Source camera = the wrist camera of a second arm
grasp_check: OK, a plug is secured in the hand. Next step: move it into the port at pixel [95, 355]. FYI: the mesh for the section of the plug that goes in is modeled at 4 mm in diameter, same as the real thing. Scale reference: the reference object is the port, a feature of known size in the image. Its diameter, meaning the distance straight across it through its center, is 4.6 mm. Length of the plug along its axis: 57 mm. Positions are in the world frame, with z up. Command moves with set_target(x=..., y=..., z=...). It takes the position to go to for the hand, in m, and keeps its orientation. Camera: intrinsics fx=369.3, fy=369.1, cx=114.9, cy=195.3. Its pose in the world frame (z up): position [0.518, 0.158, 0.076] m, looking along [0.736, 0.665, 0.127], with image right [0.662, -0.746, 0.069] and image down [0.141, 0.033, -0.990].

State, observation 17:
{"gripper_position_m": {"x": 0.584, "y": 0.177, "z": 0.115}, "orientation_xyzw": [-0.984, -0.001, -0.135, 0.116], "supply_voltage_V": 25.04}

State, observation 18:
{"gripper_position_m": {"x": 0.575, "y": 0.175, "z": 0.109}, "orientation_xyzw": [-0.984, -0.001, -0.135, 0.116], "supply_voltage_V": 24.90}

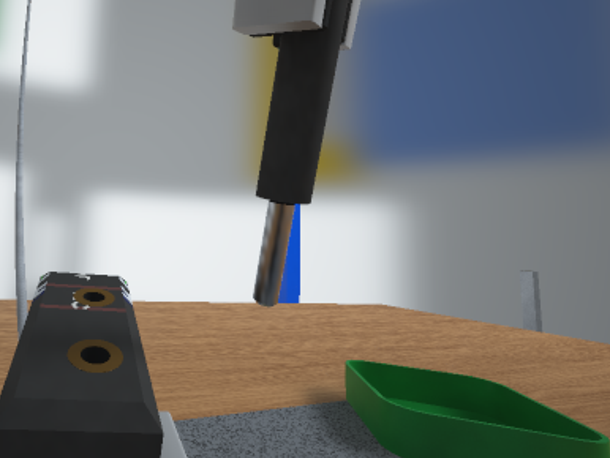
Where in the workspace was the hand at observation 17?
{"x": 0.584, "y": 0.177, "z": 0.115}
